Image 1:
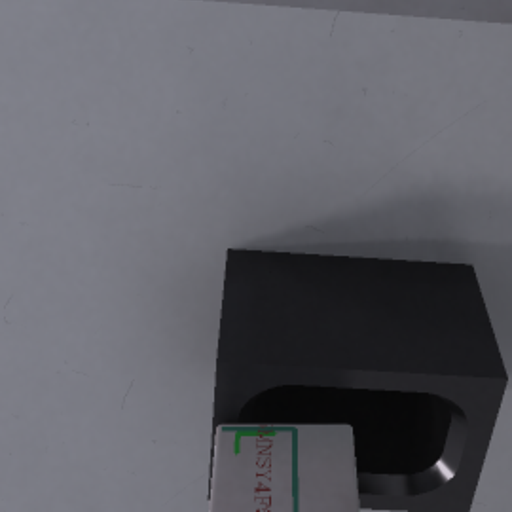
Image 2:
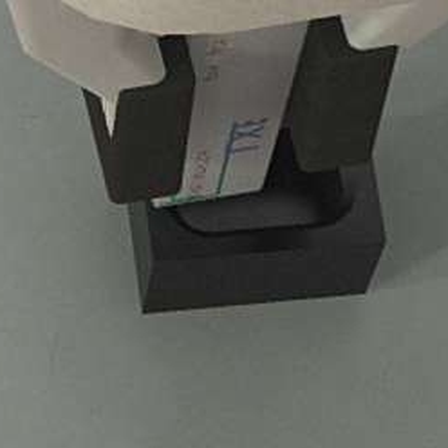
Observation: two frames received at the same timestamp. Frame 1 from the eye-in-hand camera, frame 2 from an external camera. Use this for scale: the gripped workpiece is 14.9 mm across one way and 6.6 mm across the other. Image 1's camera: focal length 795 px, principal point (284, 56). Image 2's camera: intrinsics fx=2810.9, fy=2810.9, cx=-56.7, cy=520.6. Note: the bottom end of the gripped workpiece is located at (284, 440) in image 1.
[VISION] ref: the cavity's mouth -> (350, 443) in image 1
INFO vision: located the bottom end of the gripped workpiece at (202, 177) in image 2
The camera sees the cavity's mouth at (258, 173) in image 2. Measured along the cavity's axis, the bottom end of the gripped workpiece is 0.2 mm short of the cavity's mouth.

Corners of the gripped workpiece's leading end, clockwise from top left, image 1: (221, 423), (347, 423), (345, 456), (223, 456)
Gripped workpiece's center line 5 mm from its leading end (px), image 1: (284, 481)
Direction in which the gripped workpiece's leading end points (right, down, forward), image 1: [0.00, -0.45, 0.89]
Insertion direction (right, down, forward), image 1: [0.00, -0.45, 0.89]
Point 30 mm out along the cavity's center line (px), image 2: (287, 69)
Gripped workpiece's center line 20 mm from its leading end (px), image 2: (219, 110)
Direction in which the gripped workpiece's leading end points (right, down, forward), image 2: [-0.01, 0.31, 0.95]
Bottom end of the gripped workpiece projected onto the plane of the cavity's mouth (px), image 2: (202, 178)
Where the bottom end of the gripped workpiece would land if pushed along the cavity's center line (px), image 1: (284, 439)
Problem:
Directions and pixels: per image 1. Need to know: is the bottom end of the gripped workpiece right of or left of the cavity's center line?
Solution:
Left
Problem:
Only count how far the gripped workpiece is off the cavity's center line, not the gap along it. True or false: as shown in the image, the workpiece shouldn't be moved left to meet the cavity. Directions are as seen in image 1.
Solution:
True
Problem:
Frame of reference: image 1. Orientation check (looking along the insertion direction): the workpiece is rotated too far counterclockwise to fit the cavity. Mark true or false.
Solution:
True
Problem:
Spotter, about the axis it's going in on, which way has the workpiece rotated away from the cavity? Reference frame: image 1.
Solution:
Counterclockwise
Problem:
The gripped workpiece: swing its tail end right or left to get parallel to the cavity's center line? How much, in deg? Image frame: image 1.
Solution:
0 degrees
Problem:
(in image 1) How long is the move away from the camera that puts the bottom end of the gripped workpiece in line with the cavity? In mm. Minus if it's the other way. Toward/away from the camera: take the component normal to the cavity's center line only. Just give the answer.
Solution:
1
